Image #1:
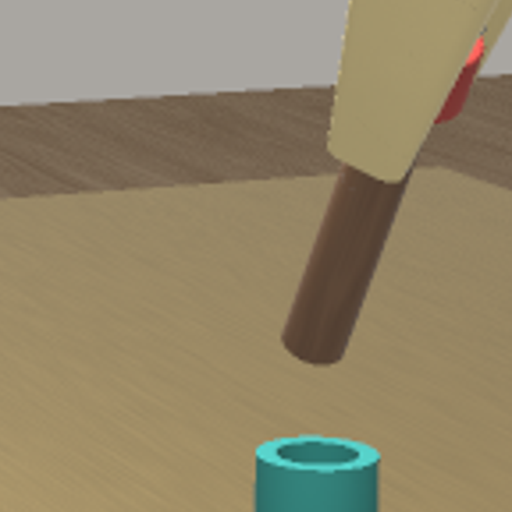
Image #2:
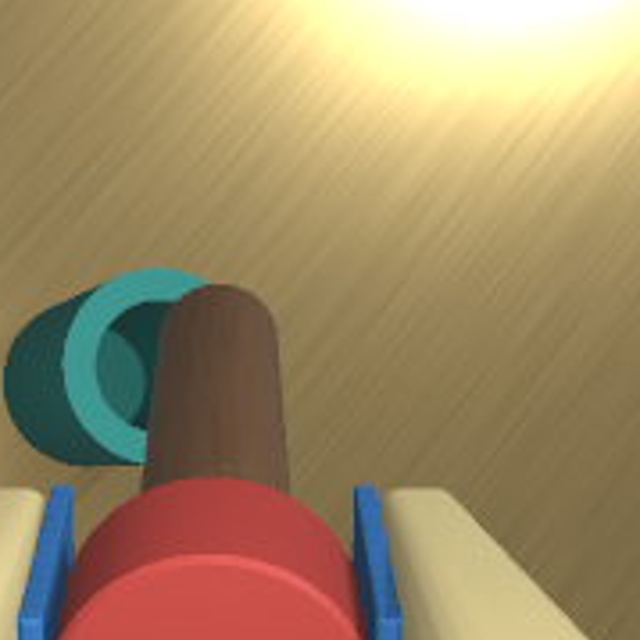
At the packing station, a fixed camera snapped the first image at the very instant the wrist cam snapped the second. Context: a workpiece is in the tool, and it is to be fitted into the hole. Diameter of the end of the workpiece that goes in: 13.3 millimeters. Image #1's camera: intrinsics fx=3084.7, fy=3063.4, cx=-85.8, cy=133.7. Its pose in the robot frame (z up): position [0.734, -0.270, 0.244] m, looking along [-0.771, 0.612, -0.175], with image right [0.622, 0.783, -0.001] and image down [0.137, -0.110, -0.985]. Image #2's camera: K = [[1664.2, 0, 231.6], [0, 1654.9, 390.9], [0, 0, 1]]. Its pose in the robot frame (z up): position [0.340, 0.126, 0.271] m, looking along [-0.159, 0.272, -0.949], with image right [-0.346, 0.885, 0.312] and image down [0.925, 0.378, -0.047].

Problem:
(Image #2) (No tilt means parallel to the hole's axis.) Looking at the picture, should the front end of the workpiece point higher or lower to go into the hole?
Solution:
lower

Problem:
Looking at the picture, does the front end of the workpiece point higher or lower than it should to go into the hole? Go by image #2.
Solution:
higher

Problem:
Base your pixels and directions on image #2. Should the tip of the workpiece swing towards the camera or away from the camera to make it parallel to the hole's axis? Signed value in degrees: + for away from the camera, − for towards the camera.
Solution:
-23

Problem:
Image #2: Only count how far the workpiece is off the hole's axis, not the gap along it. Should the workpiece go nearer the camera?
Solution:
Yes

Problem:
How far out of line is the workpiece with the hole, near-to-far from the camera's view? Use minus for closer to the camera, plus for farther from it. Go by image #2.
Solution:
+0.8 mm
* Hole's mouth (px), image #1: (317, 453)
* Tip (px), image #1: (312, 343)
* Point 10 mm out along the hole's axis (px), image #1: (318, 406)
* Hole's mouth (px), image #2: (160, 366)
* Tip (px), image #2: (219, 339)
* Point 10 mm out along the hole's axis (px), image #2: (183, 361)
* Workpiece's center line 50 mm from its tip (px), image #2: (214, 523)
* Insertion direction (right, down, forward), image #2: [-0.31, 0.05, 0.95]
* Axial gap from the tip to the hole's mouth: 23.0 mm
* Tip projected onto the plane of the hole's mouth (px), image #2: (163, 353)
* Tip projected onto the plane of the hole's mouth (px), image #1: (310, 451)
